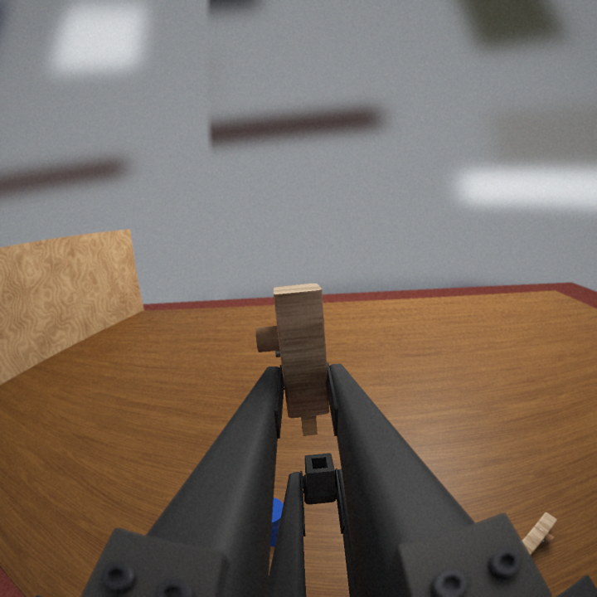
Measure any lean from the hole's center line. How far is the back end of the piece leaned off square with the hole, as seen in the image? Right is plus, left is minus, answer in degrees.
-3°
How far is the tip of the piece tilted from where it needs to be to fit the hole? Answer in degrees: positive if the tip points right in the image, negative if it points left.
+3°
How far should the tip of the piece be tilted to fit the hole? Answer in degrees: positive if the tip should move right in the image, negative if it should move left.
-3°
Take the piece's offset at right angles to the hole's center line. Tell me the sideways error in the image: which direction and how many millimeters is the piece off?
Left, 4.0 mm
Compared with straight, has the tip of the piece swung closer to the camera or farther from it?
closer
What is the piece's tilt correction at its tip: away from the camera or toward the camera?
The tip needs 2° away from the camera.
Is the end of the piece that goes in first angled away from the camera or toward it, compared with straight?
toward
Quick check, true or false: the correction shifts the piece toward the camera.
True
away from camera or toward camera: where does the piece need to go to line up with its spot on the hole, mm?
toward camera, 5.9 mm
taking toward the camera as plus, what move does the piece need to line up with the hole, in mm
+5.9 mm
